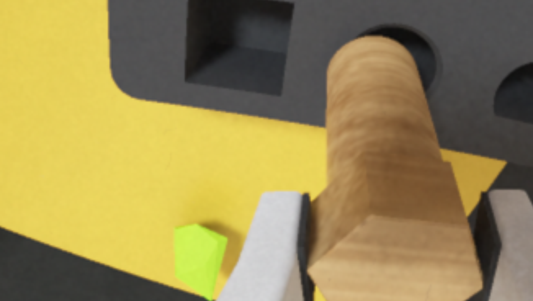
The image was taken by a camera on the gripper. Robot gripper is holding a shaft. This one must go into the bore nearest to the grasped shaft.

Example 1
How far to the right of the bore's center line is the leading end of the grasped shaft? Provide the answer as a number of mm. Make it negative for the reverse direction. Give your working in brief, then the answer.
Tip at (371, 74), bore at (392, 70)
Gap along the axis ≈ 2.6 mm
Pushed straight in, it lands at (371, 71)
Its miss has a component of 20.6 px to the left
Scale that way ≈ 3.02 px/mm
Offset = 20.6 / 3.02 = 6.8 mm
Final answer: -6.8
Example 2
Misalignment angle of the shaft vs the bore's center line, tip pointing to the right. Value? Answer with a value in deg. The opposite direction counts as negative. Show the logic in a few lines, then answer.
Tip at (371, 74)
50 mm back along its center line: (384, 166)
If it were straight, that would be at (370, 163)
The difference has a component of 14.1 px to the right
At about 3.95 px/mm, that's 14.1 / 3.95 = 3.6 mm
Its back end leans asin(3.6 / 50) = 4° that way, so its tip points to the left
Final answer: -4
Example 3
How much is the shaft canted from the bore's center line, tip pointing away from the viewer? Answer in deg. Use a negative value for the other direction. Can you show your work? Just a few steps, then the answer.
Tip at (371, 74)
50 mm back along its center line: (384, 166)
If it were straight, that would be at (370, 163)
The difference has a component of 3.6 px away from the viewer
At about 3.19 px/mm, that's 3.6 / 3.19 = 1.1 mm
Its back end leans asin(1.1 / 50) = 1° that way, so its tip points toward the viewer
Final answer: -1
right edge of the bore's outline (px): (437, 69)
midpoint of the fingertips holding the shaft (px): (394, 230)
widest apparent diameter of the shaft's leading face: 77 px
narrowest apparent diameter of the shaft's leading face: 67 px
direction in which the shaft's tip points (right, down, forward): [-0.07, -0.68, 0.73]
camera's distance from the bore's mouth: 18.4 cm
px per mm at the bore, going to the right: 3.0
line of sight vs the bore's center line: 26°
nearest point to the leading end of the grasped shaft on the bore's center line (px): (392, 73)
